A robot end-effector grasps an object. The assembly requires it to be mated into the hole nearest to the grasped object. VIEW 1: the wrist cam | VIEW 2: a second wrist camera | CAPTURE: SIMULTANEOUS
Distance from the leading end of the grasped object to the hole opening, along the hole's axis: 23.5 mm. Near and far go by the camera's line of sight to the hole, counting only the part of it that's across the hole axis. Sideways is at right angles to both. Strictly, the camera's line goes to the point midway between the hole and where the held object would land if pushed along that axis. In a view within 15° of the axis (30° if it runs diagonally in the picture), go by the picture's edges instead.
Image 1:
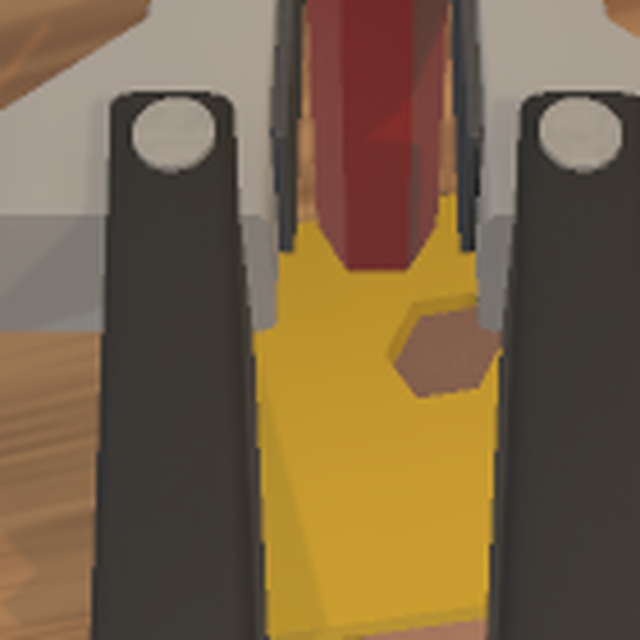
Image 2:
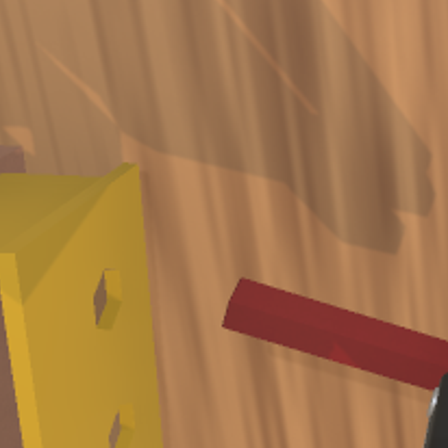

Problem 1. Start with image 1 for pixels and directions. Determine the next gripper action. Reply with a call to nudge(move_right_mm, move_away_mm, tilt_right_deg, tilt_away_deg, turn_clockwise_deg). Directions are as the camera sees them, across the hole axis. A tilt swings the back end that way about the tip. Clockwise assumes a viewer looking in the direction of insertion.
nudge(1.1, 0.9, -14, 8, -2)

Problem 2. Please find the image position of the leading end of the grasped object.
(377, 226)

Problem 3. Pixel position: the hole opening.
(445, 344)

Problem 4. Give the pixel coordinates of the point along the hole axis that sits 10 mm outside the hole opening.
(420, 291)

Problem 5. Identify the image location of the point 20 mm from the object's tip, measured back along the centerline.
(377, 97)

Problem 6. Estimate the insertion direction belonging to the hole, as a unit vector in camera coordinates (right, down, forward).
[0.27, 0.70, 0.66]

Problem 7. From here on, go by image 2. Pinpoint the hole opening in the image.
(108, 299)

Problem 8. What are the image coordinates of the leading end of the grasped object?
(233, 302)

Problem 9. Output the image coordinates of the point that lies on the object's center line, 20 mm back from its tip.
(336, 334)

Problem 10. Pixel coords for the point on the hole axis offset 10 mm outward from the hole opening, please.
(162, 301)

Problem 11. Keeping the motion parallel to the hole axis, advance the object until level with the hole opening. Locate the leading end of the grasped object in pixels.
(105, 298)

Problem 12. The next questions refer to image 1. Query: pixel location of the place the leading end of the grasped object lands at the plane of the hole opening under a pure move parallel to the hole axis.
(438, 355)
